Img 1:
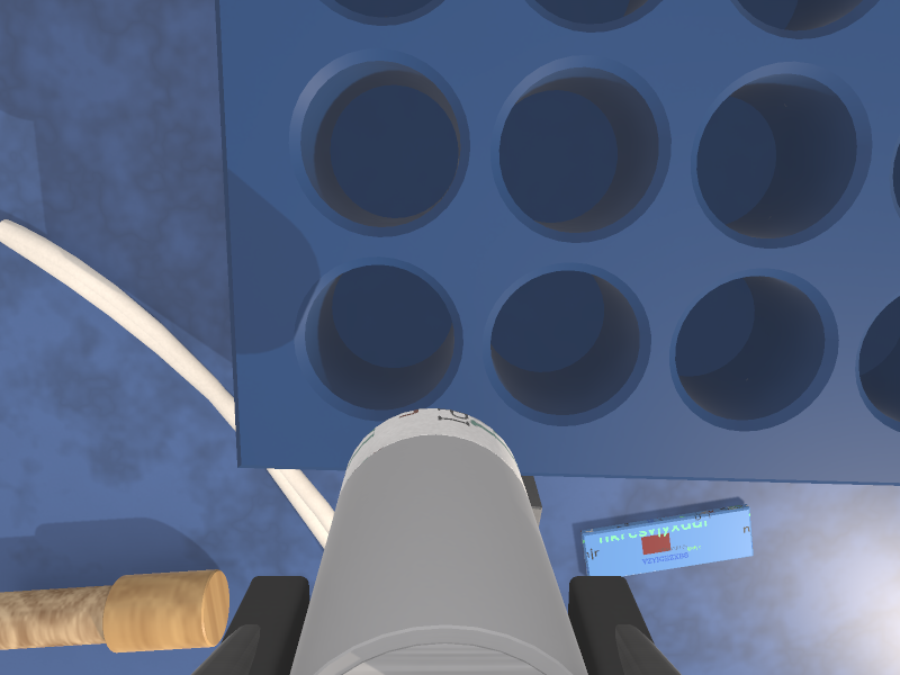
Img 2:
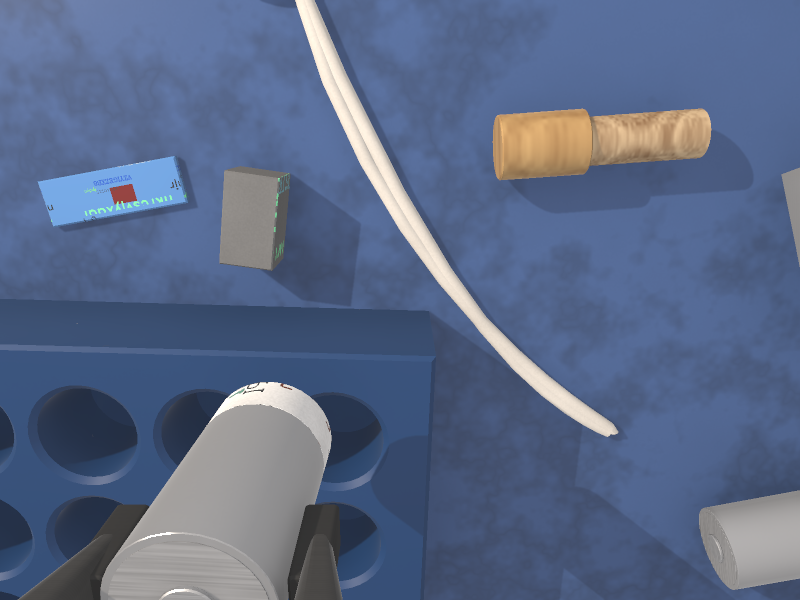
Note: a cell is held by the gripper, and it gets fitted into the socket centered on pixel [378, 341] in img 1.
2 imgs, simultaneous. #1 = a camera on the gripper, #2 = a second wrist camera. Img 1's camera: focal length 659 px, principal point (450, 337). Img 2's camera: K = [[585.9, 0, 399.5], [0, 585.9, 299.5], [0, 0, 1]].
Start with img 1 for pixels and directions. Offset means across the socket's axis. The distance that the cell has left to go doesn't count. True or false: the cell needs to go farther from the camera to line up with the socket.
False

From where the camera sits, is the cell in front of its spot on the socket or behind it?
behind

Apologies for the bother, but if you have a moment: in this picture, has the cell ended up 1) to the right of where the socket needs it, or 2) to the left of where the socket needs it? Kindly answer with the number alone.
1

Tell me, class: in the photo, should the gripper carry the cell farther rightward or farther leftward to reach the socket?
It should carry it farther leftward.

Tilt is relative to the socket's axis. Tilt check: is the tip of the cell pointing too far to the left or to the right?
left

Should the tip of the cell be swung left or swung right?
It should be swung right.
